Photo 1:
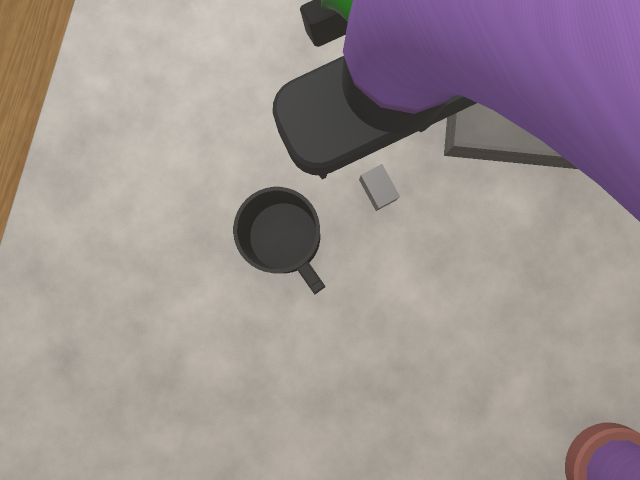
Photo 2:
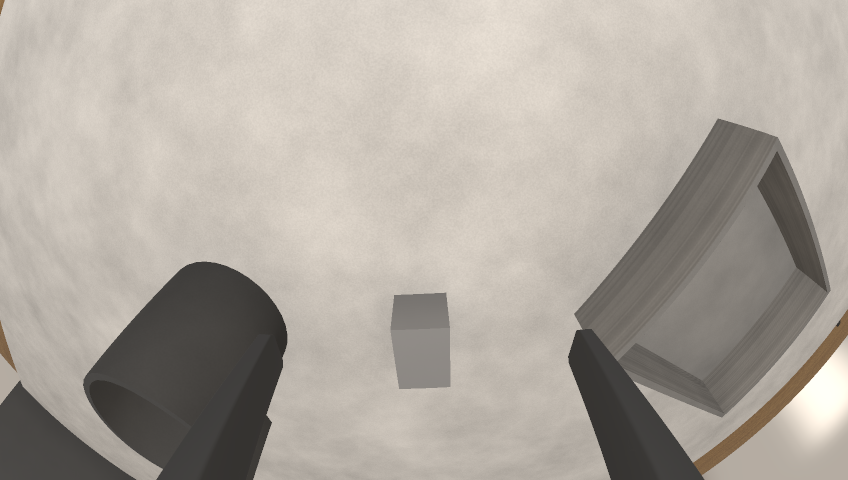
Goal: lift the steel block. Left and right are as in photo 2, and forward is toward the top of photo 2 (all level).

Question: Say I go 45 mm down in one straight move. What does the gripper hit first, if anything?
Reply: Nothing
